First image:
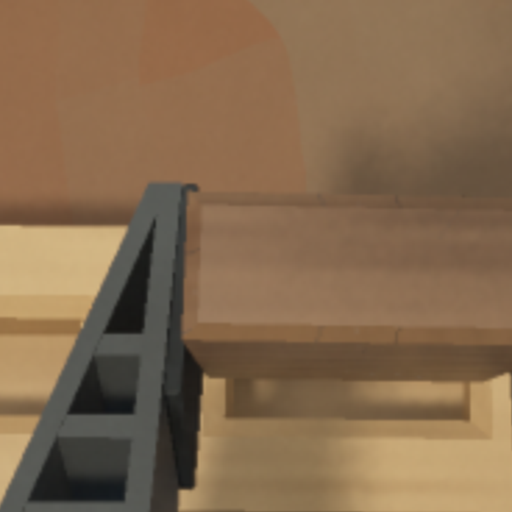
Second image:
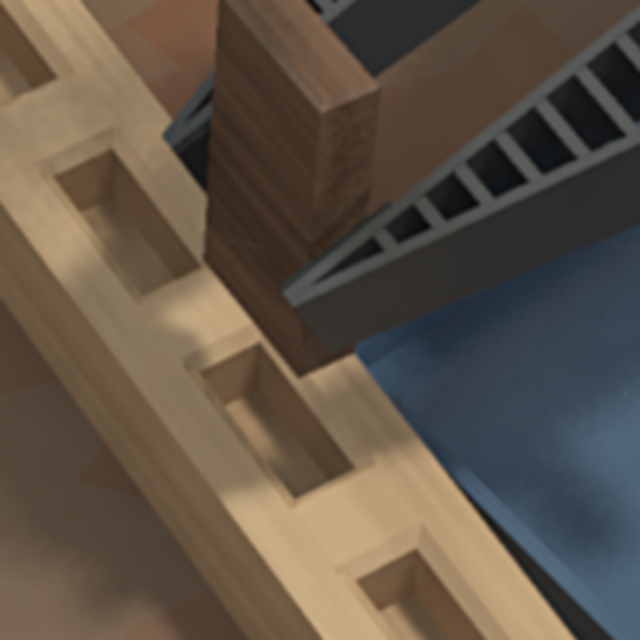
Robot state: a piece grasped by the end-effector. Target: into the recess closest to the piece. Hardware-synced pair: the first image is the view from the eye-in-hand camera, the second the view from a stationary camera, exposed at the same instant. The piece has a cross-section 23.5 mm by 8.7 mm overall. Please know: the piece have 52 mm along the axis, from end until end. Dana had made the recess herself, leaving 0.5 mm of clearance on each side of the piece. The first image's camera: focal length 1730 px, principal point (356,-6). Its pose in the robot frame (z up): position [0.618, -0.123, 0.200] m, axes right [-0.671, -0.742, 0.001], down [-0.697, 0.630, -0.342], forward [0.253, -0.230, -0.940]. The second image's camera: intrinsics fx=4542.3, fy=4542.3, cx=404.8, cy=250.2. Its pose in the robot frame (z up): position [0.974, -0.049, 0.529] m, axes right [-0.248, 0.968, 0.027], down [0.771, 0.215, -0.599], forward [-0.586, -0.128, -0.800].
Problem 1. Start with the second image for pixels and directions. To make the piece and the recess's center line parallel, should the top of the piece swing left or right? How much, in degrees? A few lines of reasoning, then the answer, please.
Tip at (277,311)
50 mm back along its center line: (298,43)
If it were straight, that would be at (280,69)
The difference has a component of 18.7 px right
At about 8.19 px/mm, that's 18.7 / 8.19 = 2.3 mm
Its top leans asin(2.3 / 50) = 3° that way, so its tip points left
Answer: 3 degrees left
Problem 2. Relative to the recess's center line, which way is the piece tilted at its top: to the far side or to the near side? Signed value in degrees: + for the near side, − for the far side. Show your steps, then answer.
If it were straight, the piece would be seen about 36° from end-on
It's seen about 41° from end-on
Its top leans 41 - 36 = 5° to the far side, so its tip points to the near side
Answer: -5
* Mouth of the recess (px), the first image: (348,367)
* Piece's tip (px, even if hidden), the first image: (346,330)
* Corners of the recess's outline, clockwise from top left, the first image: (226,317), (470,319), (472,418), (223,415)
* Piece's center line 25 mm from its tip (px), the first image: (361,305)
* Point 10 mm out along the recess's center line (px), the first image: (347,352)
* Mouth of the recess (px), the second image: (276,411)
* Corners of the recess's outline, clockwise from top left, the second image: (198,363), (259,333), (356,459), (294,491)
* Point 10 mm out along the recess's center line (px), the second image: (277,368)
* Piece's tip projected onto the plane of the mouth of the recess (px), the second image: (277,412)
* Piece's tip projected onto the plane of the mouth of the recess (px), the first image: (347,367)
